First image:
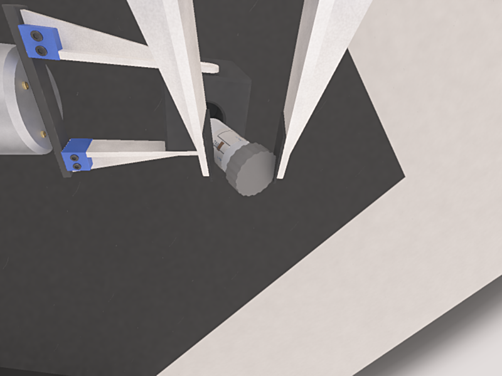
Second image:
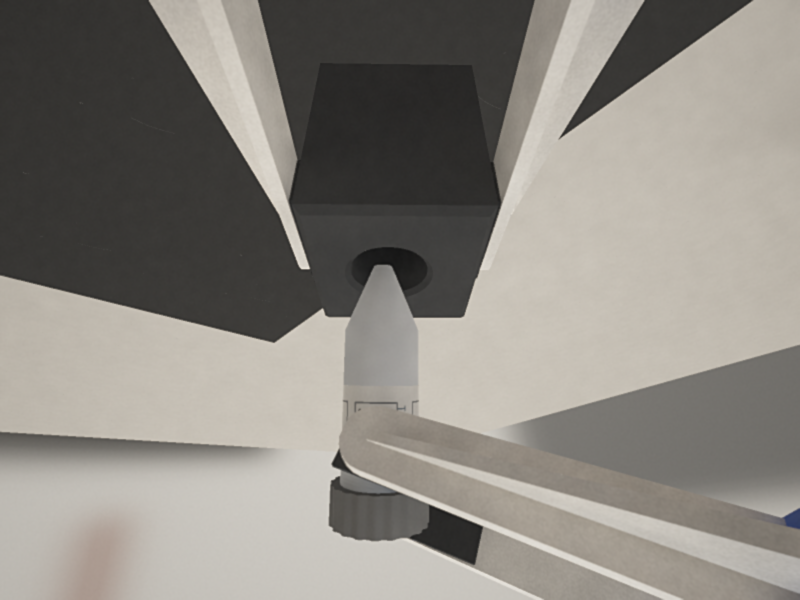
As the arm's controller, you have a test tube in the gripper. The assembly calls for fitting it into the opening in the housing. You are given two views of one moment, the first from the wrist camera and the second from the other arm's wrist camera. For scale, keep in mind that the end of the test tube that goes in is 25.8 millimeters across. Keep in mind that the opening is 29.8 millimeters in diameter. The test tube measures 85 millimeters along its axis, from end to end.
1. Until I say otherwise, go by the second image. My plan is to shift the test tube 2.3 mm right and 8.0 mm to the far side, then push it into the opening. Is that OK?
No. Swing the test tube's tail end 21.3 degrees to the near side, pivoting on its tip. Then make that move, and guide it straight in.
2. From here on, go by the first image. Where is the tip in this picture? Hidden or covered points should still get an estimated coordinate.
(196, 123)
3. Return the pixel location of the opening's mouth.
(206, 120)
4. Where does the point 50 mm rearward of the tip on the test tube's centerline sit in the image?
(228, 149)
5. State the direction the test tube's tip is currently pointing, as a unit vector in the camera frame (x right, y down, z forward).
[-0.58, -0.54, 0.61]
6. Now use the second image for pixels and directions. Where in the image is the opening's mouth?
(389, 275)
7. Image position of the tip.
(383, 267)
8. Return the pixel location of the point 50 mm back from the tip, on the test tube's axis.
(380, 409)
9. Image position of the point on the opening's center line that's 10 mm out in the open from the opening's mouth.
(388, 297)
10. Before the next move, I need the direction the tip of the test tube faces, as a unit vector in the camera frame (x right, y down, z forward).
[0.01, -0.98, 0.19]
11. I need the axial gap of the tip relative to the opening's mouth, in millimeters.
2.2 mm
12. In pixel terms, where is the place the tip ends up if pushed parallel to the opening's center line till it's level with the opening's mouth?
(383, 262)
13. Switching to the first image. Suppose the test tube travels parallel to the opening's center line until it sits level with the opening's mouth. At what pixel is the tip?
(196, 122)
